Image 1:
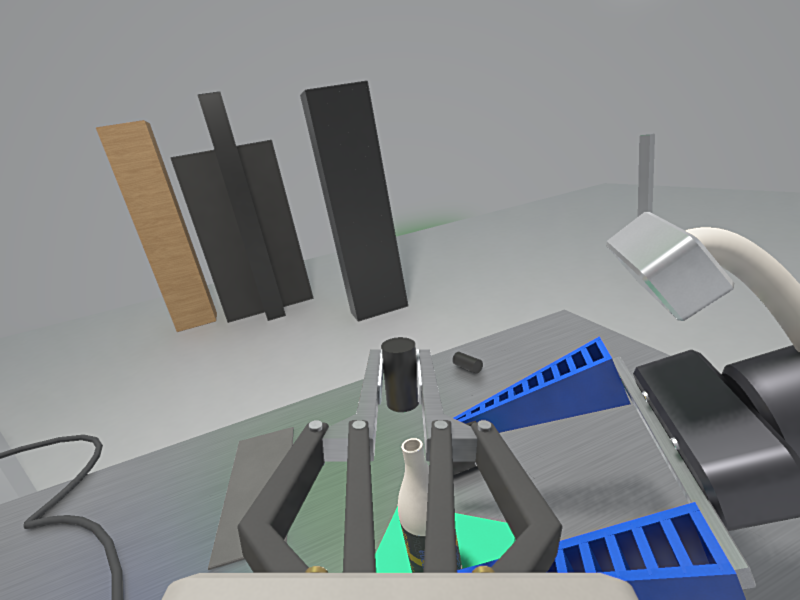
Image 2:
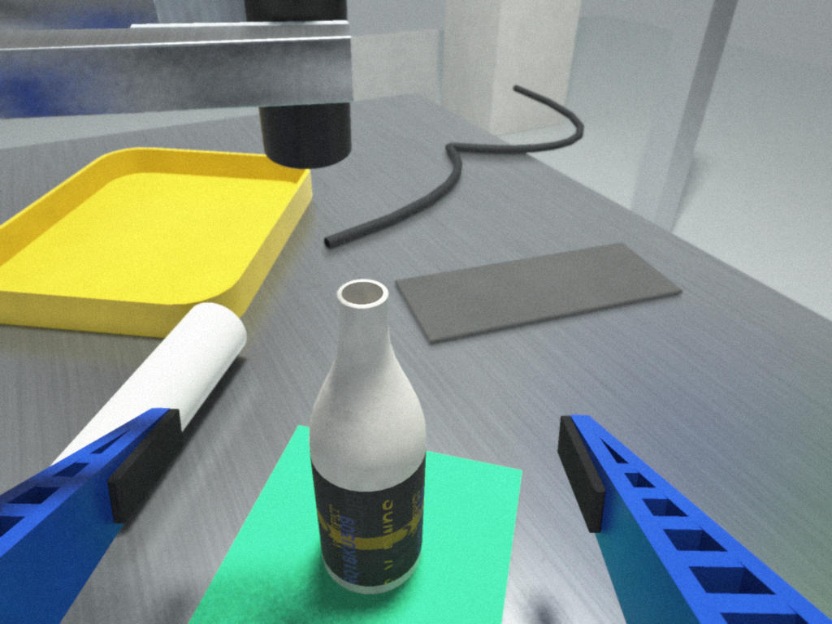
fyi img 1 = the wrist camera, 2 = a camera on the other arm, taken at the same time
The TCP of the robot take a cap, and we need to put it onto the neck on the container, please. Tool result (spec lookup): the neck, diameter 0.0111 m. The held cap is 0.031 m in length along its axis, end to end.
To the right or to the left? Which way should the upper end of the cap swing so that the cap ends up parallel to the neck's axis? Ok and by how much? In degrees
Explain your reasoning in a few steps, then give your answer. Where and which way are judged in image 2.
Bottom at (308,149)
20 mm back along its center line: (298,34)
If it were straight, that would be at (298,31)
The difference has a component of 0.8 px to the right
At about 6.23 px/mm, that's 0.8 / 6.23 = 0.1 mm
Its upper end leans asin(0.1 / 20) = 0° that way
Final answer: 0°

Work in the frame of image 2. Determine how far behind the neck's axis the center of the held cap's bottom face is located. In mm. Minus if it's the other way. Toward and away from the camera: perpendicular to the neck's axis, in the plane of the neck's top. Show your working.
Image 2: bottom at (308,149), neck at (362,292)
Image 1: bottom at (402,403), neck at (411,445)
Let g be the gap along the axis, d the offset away from image 2's camera, and s the offset to the right in image 2
s ≈ -8.9 mm
In image 2 it looks 26.6 mm out along the axis: 0.83 g + 0.55 d + 0.02 s = 26.6
In image 1 it looks -0.2 mm across the axis (right is positive): -0.99 d + 0.11 s = -0.2
Solving: g = 32.8 mm, d = -0.8 mm
Final answer: -0.8

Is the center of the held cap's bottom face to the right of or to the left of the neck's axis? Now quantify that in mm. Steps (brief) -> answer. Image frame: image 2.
Bottom at (308,149), neck at (362,292)
Gap along the axis ≈ 32.7 mm
Pushed straight on, it lands at (321,297)
Its miss has a component of 41.6 px to the left
Scale that way ≈ 4.67 px/mm
Offset = 41.6 / 4.67 = 8.9 mm
Final answer: Left, 8.9 mm

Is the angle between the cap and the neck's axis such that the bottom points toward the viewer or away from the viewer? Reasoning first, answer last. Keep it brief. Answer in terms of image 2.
If it were straight, the cap would be seen about 70° from end-on
It's seen about 64° from end-on
Its upper end leans 70 - 64 = 6° toward the viewer, so its bottom points away from the viewer
Final answer: Away
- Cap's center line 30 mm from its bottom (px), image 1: (398,347)
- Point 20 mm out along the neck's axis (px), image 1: (405,413)
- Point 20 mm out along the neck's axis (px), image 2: (359,208)
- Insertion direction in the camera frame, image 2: [-0.02, 0.81, 0.58]
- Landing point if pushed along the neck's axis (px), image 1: (413,456)
